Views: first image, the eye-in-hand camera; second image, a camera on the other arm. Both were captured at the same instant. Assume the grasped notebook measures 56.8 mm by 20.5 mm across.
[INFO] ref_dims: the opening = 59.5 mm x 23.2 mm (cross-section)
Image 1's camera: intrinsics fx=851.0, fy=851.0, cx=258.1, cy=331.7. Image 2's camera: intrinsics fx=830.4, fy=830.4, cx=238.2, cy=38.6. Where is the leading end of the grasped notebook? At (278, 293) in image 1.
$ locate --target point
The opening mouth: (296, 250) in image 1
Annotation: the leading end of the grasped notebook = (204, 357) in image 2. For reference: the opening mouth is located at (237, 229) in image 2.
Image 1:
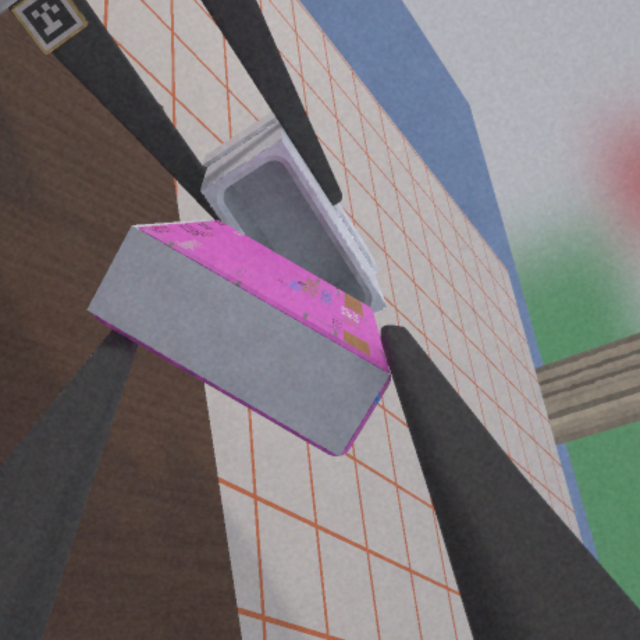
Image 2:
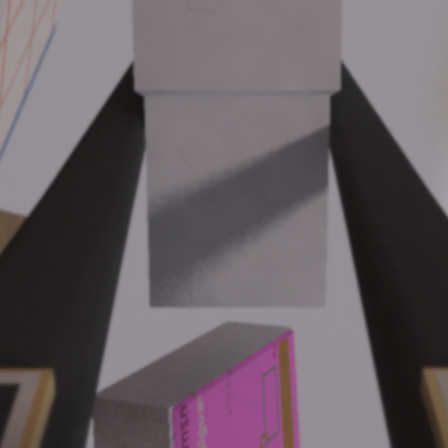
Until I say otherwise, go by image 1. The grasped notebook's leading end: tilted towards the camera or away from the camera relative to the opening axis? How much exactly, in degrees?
14° away

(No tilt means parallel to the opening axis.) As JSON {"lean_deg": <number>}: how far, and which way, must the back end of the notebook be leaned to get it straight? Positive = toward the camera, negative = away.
{"lean_deg": -14}

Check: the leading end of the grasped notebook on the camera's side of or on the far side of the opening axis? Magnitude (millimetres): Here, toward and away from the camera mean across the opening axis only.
3.5 mm to the far side

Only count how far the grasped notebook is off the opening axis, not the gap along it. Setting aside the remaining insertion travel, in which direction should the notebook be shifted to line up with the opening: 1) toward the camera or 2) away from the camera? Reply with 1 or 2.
1

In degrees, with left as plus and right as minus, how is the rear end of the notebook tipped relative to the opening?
+4°

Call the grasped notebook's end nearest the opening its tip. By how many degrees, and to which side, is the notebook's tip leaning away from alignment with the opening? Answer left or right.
4 degrees, right

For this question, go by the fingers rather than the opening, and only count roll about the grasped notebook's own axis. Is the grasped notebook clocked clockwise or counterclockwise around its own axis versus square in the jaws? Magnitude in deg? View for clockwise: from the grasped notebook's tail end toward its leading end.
29° clockwise

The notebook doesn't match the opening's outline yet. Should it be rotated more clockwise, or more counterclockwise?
It should be rotated more clockwise.

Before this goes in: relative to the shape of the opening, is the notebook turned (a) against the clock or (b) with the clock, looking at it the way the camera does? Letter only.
a
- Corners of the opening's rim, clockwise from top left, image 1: (217, 194), (277, 156), (371, 303), (313, 337)
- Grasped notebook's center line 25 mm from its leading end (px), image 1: (271, 302)
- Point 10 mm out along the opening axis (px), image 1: (297, 259)
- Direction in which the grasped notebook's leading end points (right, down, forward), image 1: [0.10, -0.14, 0.98]
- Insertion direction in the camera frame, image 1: [0.01, -0.38, 0.93]
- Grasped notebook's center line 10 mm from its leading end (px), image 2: (206, 403)
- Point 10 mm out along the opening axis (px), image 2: (237, 271)
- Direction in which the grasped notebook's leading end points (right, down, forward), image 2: [-0.05, -1.00, 0.06]
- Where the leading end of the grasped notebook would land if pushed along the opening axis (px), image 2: (202, 229)
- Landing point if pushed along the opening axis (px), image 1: (276, 262)

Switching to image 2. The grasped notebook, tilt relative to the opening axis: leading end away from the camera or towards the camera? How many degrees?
15° away
